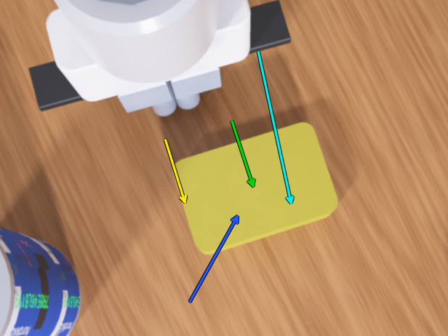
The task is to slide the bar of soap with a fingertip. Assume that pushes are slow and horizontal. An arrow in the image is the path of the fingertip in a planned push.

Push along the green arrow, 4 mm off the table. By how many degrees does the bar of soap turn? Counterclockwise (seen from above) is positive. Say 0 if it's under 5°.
0
